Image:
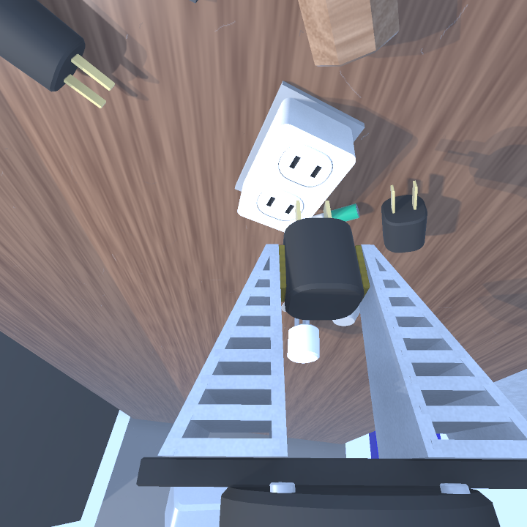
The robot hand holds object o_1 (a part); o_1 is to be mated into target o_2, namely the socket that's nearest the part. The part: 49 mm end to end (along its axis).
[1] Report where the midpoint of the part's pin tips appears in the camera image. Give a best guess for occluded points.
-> (311, 204)
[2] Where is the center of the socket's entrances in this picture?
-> (305, 167)
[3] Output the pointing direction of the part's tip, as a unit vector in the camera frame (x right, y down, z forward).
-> [0.01, -0.83, 0.56]
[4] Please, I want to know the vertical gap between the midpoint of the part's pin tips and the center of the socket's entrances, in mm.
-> 36.0
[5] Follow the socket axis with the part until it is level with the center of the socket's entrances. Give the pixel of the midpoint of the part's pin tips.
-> (311, 157)
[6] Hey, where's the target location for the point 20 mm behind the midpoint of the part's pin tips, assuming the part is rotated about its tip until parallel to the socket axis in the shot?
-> (311, 238)
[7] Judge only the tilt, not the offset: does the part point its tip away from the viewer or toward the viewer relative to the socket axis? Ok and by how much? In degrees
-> 4 degrees toward
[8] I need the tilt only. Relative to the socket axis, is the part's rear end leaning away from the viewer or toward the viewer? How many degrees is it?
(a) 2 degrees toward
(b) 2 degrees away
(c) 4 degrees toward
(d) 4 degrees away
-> d
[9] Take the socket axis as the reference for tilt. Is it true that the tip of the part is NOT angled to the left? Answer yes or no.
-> no
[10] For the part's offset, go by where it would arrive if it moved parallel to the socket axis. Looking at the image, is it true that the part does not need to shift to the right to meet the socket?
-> Yes
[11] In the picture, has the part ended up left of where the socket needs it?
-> No
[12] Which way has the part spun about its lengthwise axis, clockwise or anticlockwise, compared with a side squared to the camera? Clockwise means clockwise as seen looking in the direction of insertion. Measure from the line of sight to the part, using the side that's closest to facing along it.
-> clockwise
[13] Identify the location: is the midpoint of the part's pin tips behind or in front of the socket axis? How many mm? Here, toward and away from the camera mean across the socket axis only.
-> 5.8 mm in front
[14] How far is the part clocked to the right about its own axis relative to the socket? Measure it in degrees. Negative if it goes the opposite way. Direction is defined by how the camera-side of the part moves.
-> -23
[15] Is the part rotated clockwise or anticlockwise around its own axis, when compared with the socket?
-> anticlockwise
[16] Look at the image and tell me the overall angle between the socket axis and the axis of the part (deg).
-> 6
